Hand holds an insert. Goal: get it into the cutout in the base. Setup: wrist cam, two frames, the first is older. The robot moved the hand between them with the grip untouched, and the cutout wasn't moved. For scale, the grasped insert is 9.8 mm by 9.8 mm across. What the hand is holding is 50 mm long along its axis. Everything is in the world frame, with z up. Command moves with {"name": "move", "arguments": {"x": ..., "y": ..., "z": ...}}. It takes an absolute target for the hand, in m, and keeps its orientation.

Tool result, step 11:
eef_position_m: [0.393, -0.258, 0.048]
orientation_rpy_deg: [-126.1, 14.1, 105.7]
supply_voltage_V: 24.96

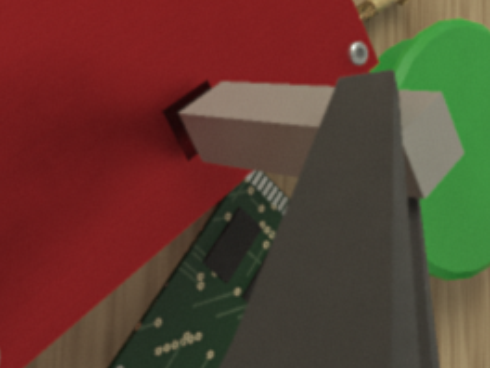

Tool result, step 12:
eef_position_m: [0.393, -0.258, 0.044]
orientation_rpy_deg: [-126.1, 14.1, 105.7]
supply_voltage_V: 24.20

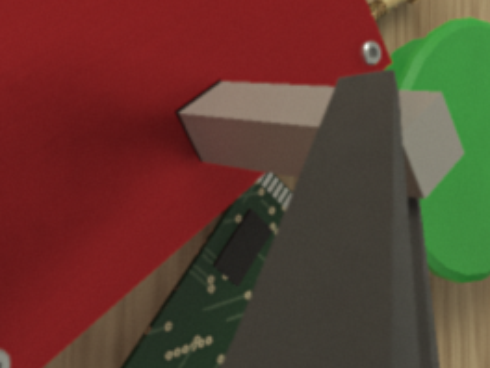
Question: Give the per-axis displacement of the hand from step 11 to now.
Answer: [0.000, 0.000, -0.004]
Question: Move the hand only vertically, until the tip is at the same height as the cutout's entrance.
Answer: {"name": "move", "arguments": {"x": 0.393, "y": -0.258, "z": 0.044}}
